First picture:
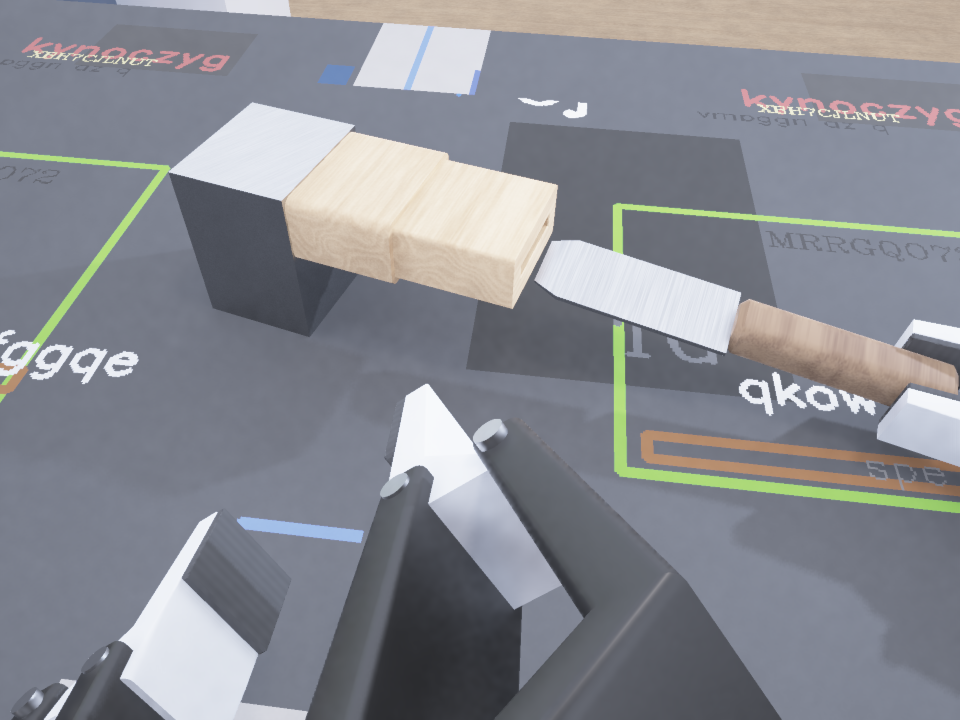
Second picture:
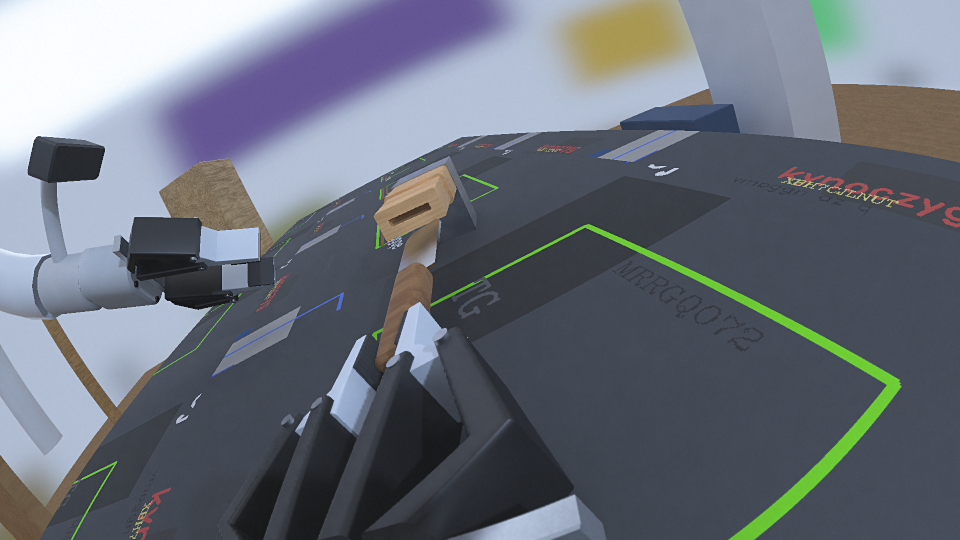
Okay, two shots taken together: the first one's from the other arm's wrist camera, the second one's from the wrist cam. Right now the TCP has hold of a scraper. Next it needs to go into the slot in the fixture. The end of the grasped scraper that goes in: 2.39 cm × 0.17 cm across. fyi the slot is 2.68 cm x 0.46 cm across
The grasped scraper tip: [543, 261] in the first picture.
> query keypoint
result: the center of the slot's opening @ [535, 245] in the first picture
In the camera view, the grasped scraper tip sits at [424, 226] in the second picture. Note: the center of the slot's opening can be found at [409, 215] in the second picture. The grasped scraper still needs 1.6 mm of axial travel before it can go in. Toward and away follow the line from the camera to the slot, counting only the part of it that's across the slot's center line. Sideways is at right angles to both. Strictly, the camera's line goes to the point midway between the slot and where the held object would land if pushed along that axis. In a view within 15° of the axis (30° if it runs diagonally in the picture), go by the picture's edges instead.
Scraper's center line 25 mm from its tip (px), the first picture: [620, 286]
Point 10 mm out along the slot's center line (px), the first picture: [567, 253]
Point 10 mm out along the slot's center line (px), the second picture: [406, 219]
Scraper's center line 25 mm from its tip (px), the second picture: [421, 244]
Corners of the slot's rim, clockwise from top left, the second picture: [387, 220], [428, 202], [431, 209], [391, 227]
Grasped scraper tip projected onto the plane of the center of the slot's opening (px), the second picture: [424, 225]
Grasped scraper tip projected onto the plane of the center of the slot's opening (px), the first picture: [538, 259]

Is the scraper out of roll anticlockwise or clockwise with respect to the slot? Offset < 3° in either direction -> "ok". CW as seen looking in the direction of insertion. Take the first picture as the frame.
Anticlockwise

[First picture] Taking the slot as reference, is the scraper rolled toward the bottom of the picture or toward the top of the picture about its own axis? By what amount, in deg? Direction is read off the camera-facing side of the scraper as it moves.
Down, 10°

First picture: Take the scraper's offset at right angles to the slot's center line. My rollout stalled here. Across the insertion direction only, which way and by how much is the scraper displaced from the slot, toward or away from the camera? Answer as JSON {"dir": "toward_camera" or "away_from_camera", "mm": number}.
{"dir": "away_from_camera", "mm": 10.3}

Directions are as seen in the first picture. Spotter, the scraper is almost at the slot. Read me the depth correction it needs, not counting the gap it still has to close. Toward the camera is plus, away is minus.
+10.3 mm

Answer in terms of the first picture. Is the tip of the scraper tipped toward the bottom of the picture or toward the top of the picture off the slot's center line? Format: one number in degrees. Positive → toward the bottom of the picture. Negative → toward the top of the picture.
-4

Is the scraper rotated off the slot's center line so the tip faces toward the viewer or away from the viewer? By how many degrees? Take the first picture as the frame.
Toward, 4°

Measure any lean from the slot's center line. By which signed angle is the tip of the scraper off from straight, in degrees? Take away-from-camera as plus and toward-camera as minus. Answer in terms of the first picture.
-4°

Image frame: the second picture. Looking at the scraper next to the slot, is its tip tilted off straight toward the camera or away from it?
Its tip is tilted off toward the camera.
